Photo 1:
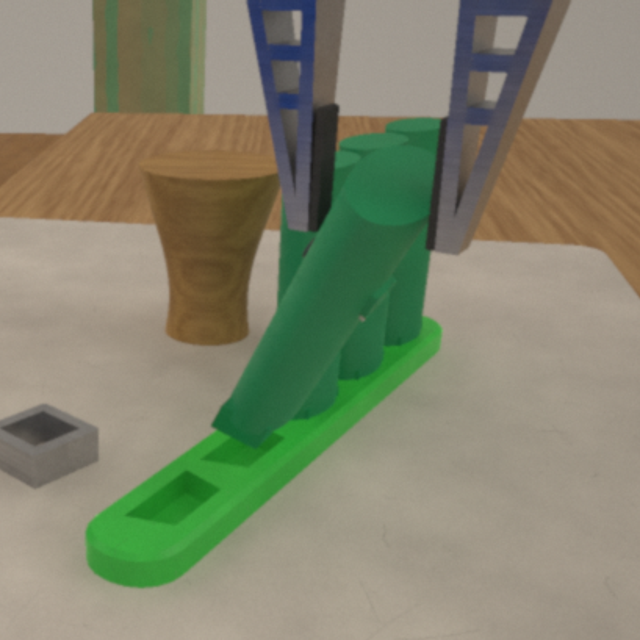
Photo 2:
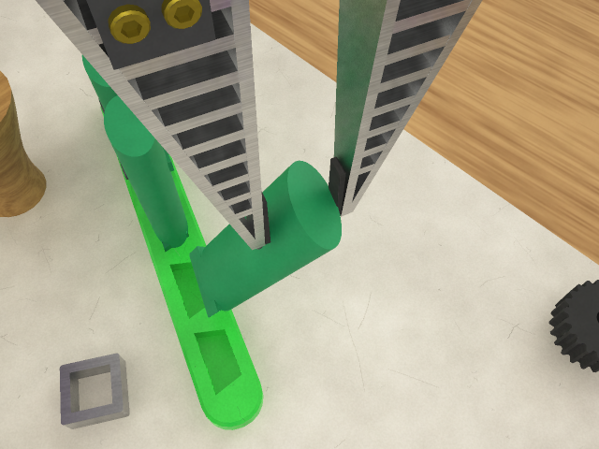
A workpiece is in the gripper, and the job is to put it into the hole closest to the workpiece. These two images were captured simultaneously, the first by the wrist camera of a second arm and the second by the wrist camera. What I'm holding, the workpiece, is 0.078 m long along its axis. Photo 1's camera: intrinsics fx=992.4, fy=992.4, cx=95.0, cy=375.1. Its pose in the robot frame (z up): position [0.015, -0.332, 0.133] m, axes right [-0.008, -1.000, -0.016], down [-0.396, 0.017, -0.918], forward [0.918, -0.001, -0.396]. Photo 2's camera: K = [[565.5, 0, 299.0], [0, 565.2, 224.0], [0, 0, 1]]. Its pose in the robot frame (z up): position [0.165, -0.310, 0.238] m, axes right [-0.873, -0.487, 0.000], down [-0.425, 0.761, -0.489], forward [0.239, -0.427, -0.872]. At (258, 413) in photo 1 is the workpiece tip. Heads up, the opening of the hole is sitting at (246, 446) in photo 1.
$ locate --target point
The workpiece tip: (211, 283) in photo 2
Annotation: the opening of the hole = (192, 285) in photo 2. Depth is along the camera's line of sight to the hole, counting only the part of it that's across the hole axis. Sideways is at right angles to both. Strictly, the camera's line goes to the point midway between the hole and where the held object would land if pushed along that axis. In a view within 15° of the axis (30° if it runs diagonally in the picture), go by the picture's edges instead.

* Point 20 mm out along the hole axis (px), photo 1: (250, 378)
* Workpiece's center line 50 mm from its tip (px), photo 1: (338, 281)
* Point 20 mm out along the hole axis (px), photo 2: (184, 266)
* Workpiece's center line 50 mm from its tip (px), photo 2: (270, 238)
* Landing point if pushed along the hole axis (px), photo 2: (215, 297)
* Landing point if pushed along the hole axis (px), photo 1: (255, 467)
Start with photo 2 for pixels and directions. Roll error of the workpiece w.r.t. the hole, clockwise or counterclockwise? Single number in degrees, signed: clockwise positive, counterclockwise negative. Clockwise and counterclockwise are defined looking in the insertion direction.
0
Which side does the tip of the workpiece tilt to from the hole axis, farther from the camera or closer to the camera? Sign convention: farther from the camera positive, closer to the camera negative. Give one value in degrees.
16
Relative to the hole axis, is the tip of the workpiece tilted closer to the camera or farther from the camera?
Farther
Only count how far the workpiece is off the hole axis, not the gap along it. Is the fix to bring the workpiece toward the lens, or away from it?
Away from the lens, 9.2 mm.
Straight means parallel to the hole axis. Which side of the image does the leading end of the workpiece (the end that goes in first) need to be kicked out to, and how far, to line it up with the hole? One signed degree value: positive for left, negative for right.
-28°
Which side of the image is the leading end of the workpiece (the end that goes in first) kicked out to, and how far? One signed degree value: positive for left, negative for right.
28°
